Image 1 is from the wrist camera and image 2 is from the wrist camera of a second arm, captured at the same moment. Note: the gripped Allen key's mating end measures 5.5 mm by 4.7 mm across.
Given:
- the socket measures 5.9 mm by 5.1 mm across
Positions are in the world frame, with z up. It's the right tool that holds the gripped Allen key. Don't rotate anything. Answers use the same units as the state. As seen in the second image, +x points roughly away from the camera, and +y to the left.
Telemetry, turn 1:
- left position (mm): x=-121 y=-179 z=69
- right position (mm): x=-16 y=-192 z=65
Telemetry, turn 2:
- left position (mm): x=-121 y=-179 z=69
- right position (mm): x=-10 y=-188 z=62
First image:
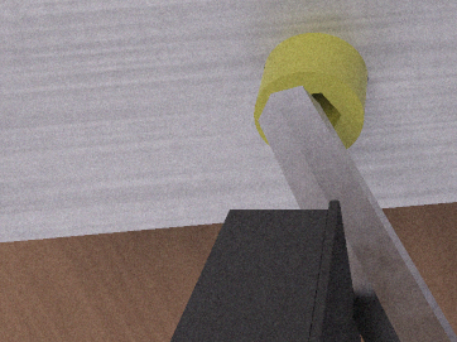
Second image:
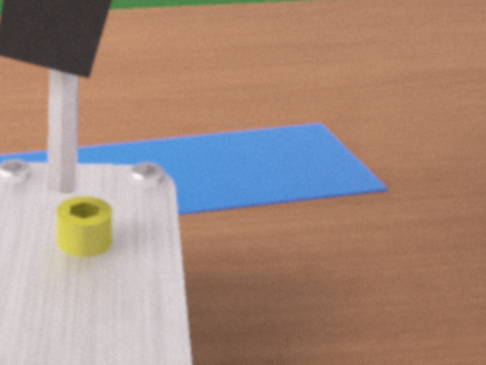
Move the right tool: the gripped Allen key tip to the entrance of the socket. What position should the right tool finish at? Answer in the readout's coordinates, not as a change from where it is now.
x=-10 y=-192 z=58
